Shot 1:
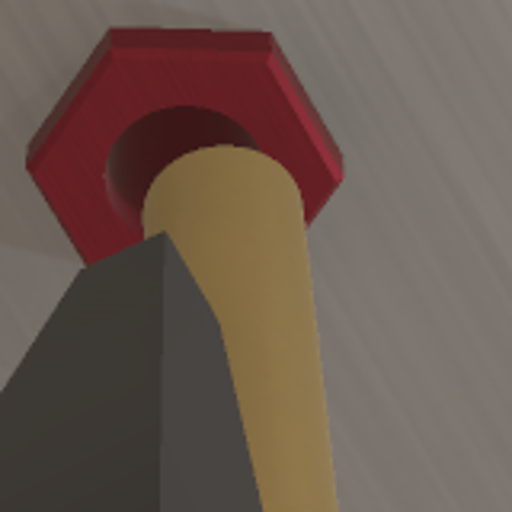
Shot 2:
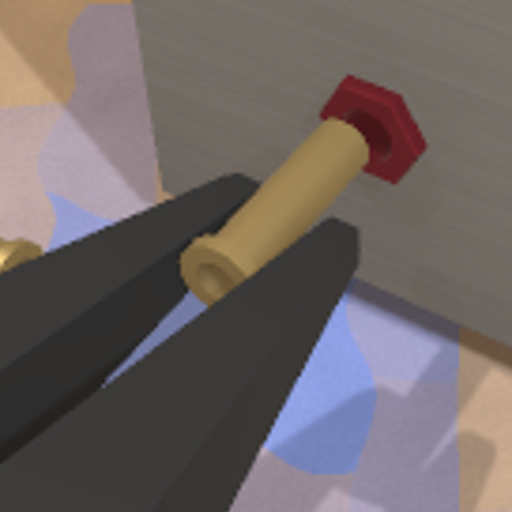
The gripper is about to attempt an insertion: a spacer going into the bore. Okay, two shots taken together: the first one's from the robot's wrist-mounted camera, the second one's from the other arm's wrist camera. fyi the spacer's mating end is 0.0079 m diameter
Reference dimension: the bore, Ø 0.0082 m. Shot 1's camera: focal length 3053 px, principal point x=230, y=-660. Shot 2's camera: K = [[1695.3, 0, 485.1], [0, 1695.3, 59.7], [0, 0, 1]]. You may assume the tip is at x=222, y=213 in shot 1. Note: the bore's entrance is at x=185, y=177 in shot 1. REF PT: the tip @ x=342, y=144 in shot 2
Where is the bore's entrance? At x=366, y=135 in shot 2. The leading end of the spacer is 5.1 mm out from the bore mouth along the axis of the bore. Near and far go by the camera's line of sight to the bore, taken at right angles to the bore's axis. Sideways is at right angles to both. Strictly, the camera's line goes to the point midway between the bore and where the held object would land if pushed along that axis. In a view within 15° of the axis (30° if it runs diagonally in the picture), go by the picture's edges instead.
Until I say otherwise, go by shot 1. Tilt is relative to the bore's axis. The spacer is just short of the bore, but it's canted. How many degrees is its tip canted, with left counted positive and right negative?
+1.9°

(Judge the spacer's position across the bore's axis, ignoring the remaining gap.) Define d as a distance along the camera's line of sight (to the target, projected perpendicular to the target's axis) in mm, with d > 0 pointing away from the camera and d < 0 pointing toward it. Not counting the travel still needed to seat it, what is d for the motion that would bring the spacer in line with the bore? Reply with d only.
1.1

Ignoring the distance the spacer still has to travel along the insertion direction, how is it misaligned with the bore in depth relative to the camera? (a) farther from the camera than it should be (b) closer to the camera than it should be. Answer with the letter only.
b

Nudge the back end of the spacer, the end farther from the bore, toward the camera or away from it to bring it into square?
Toward the camera

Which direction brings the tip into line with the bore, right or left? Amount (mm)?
1.9 mm left
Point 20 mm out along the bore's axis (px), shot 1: x=185, y=422
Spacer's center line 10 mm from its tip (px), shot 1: x=232, y=346
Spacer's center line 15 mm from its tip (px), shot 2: x=279, y=213
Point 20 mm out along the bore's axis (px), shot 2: x=275, y=223
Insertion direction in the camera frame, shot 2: [0.52, -0.52, 0.68]
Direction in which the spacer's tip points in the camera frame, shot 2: [0.46, -0.54, 0.71]
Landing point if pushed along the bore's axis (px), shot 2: x=365, y=123
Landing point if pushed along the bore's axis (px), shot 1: x=221, y=158

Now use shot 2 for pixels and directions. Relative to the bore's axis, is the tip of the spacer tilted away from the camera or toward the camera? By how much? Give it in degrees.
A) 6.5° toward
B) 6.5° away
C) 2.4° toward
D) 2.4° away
D

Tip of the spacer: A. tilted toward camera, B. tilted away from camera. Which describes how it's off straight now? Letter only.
B
